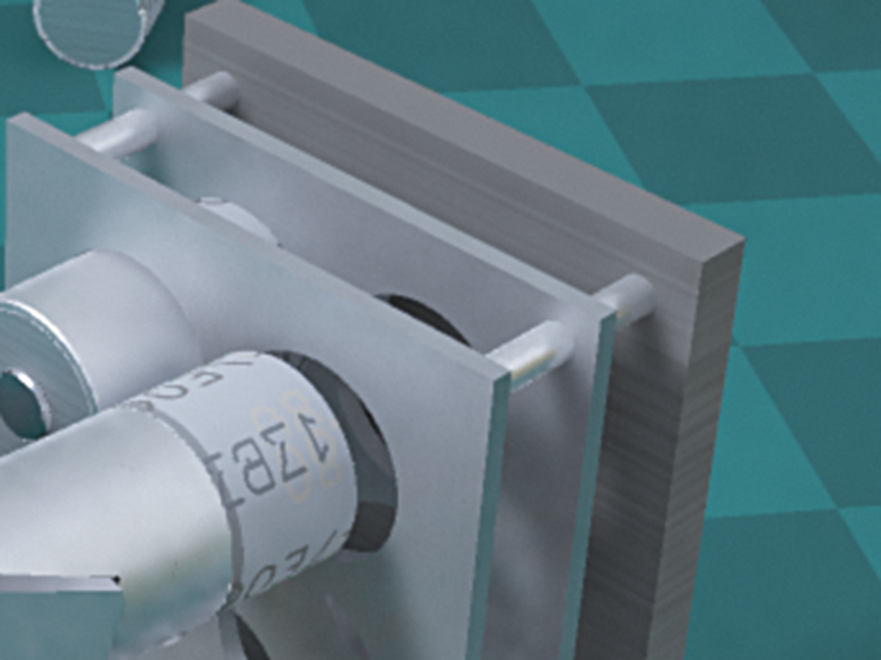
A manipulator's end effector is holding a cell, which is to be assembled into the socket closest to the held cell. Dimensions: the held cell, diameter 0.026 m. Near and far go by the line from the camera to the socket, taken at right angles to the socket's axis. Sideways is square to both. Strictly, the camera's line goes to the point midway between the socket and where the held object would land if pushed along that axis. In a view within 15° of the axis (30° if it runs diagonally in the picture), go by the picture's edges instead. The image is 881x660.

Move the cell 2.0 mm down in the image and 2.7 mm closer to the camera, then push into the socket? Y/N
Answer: No. Tilt the cell's back end 3° down in the image, pivoting on its leading end. Then make that move, and slide it straight in.
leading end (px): (277, 455)
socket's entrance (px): (311, 456)
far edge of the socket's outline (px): (250, 490)
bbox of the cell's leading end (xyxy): [200, 349, 359, 560]
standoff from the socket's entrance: 2.1 mm
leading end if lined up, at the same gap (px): (298, 463)
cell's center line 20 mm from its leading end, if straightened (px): (155, 524)
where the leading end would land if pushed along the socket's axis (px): (290, 448)
